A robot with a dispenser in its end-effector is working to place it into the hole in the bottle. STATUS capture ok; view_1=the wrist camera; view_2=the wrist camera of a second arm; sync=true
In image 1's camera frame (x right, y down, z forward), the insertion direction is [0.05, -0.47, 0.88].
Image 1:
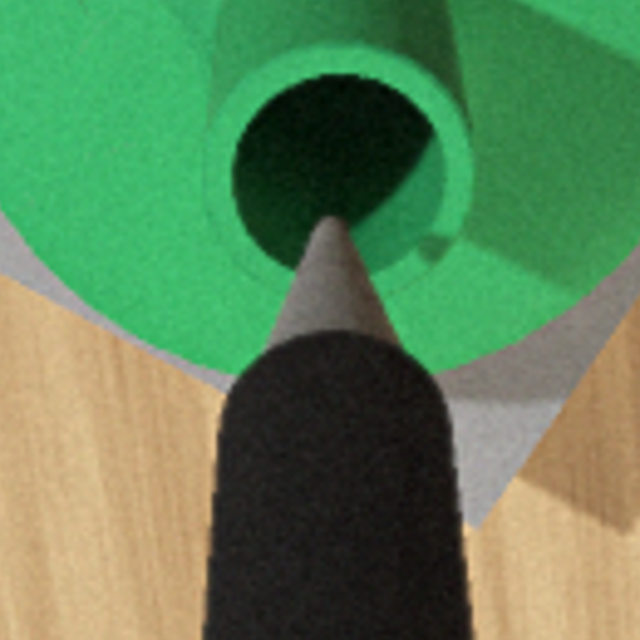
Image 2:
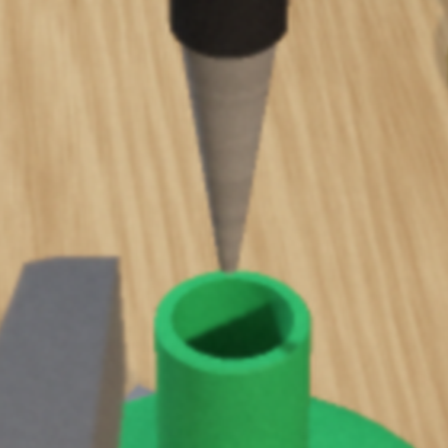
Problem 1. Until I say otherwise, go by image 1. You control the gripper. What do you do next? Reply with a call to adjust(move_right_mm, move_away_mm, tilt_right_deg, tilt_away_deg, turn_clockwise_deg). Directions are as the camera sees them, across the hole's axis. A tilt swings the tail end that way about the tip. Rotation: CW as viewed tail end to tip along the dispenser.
adjust(0.6, -1.0, 0, 0, 0)
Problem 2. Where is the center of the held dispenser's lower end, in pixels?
[331, 233]
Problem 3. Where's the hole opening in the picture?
[338, 178]
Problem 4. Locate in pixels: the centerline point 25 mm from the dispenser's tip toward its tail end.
[333, 365]
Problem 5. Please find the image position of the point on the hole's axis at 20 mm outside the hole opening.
[341, 273]
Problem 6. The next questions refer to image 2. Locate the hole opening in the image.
[232, 318]
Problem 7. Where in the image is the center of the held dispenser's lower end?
[228, 267]
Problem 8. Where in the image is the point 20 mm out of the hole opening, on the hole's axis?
[233, 194]
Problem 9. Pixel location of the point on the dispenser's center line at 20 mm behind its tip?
[228, 139]
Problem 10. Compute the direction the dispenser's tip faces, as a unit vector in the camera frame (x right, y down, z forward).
[0.02, 0.85, 0.52]
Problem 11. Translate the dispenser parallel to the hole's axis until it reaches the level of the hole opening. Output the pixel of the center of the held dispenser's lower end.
[228, 323]
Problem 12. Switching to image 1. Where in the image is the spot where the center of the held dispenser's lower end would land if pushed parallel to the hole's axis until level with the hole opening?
[330, 191]
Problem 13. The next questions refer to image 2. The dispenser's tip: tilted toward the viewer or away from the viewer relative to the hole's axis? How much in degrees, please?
0 degrees
